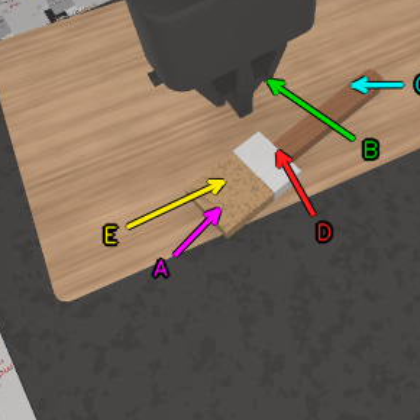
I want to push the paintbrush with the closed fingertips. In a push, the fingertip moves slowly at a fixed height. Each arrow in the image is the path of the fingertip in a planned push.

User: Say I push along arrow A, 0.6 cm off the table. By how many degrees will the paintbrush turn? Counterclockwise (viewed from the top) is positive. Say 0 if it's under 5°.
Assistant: 0
